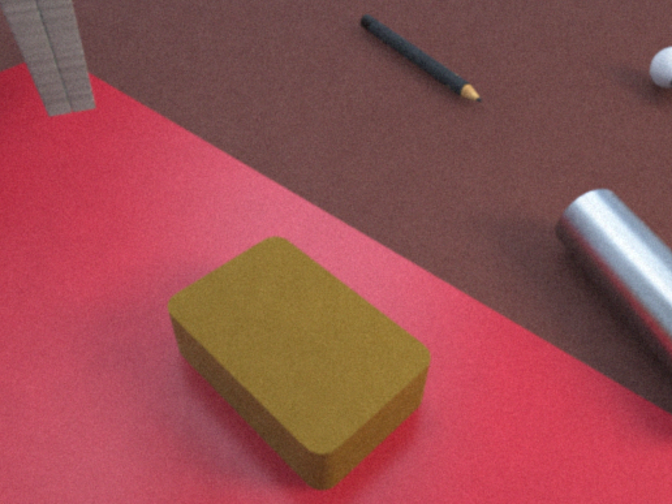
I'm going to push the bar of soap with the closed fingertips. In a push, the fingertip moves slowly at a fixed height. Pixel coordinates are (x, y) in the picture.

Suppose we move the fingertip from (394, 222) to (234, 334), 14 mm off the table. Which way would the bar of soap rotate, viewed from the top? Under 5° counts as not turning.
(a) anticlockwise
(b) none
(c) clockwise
a
